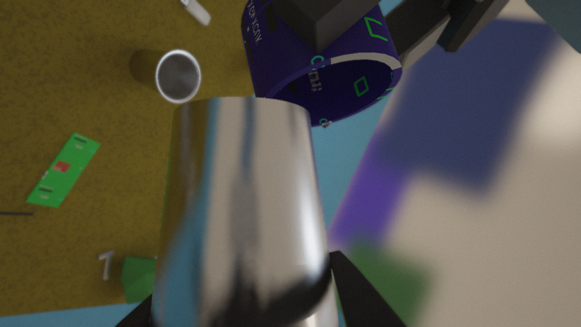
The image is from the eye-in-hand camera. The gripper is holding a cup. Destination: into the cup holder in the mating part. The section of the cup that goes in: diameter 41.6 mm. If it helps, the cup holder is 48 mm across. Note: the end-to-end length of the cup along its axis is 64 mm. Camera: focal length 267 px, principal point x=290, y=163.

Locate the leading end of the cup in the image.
x=244, y=117
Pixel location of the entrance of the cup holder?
x=328, y=99
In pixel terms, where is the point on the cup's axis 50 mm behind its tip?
x=247, y=279
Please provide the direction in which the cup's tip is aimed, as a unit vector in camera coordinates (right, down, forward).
[-0.03, -1.00, 0.07]
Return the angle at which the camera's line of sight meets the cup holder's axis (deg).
66°
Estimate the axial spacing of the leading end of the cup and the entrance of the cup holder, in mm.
6.2 mm
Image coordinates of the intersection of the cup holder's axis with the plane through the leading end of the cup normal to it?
x=333, y=114
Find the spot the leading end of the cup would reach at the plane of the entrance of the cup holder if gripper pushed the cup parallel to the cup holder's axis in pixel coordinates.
x=240, y=100
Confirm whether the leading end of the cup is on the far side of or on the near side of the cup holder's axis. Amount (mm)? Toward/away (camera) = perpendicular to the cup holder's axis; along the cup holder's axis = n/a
near side, 16.9 mm
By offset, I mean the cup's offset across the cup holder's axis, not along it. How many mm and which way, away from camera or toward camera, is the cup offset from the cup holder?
16.9 mm toward the camera.
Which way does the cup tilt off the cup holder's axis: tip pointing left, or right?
right
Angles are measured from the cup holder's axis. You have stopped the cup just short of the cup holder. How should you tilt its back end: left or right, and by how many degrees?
Right, 12°
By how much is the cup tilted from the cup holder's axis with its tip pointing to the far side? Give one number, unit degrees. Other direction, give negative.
-8
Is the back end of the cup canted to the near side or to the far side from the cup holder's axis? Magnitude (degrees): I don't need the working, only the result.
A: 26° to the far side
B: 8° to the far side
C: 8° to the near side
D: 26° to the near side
B
